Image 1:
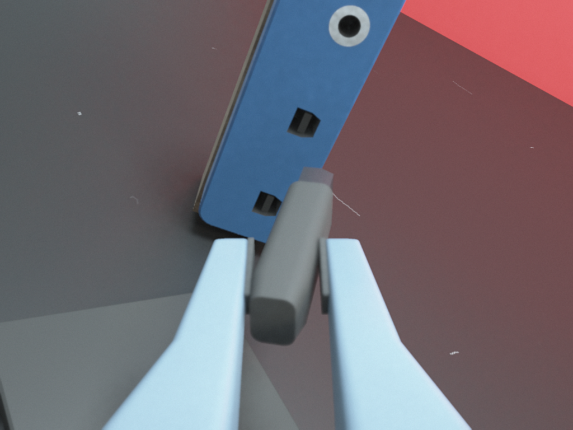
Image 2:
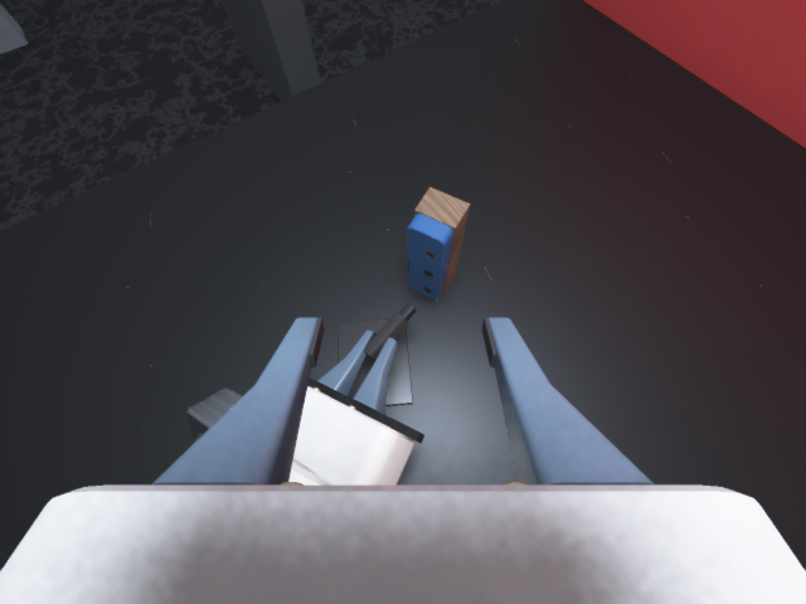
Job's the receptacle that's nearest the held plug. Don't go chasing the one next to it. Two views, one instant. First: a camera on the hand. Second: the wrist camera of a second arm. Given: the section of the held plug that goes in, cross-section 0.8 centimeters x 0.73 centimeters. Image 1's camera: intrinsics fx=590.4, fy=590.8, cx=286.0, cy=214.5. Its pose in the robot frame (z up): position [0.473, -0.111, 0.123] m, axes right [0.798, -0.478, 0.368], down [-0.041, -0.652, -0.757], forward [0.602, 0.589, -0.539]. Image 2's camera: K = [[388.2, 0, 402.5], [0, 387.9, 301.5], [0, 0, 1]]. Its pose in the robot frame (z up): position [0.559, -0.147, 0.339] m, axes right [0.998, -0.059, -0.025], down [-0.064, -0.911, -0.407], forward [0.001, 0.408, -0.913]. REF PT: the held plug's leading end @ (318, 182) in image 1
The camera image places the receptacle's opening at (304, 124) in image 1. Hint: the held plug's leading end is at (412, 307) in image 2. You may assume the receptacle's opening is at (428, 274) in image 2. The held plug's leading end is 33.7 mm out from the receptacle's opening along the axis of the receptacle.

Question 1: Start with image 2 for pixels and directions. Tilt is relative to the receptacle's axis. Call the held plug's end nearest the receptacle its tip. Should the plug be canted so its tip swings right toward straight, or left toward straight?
Left

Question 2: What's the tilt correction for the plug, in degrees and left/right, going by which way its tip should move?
10.0° left

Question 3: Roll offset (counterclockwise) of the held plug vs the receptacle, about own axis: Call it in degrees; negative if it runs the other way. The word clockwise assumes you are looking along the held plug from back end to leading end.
21.6

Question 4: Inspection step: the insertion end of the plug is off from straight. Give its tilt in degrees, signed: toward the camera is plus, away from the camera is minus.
2.1°

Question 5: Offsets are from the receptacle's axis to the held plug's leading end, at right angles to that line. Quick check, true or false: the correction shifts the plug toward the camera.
False

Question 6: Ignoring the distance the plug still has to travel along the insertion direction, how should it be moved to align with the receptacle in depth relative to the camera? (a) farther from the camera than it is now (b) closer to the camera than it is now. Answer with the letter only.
a
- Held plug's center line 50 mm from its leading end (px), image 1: (274, 314)
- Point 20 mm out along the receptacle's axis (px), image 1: (303, 157)
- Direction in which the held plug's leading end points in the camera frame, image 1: [0.20, -0.50, 0.84]
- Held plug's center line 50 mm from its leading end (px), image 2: (370, 354)
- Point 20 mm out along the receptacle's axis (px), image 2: (417, 293)
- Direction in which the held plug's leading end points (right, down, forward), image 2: [0.64, -0.71, 0.30]
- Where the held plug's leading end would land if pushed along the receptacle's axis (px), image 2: (432, 274)
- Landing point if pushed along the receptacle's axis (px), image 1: (316, 121)

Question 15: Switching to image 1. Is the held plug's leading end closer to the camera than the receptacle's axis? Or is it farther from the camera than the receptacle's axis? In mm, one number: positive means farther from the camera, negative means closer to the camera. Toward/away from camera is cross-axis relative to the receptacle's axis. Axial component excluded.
-1

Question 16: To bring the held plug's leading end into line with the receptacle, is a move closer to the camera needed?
No

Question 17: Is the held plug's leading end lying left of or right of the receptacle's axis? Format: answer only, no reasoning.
Right
